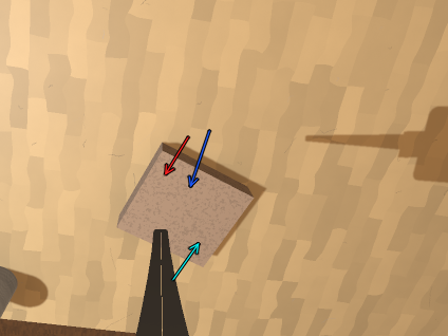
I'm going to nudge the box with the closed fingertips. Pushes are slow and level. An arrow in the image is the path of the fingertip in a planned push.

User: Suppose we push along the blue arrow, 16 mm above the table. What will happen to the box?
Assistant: It slides along with almost no turn.
